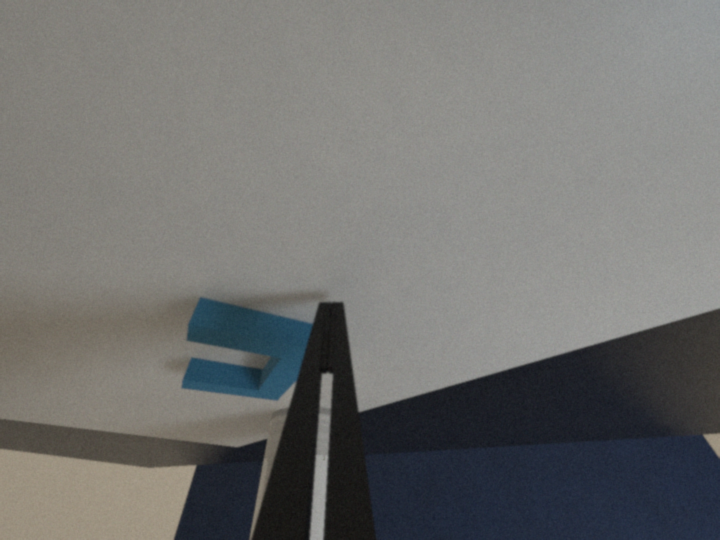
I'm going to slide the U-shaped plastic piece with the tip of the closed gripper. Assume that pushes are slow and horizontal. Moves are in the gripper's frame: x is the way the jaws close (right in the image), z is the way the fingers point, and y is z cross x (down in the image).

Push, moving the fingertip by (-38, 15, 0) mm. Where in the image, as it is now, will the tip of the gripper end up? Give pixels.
(244, 325)

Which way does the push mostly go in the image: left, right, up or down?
left

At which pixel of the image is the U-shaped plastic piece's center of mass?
(259, 362)

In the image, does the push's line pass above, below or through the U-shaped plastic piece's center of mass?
Above it

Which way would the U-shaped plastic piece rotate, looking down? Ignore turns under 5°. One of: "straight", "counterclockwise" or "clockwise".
counterclockwise
